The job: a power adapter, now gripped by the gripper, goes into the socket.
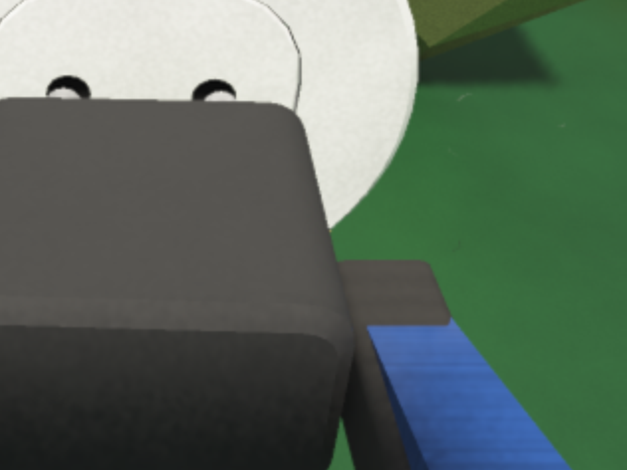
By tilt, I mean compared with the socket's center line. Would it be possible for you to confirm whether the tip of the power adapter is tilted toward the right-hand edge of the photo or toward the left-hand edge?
It is tilted toward the right-hand edge.
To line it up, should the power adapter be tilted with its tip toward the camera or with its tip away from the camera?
Tilt it 2.6° with its tip toward the camera.
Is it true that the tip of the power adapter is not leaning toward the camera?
Yes
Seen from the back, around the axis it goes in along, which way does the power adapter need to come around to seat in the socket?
Clockwise
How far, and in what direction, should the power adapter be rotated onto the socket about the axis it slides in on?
1.7 degrees clockwise
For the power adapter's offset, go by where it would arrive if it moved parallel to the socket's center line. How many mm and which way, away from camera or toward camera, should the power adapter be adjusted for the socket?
3.6 mm away from the camera.
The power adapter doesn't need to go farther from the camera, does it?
Yes, it does.
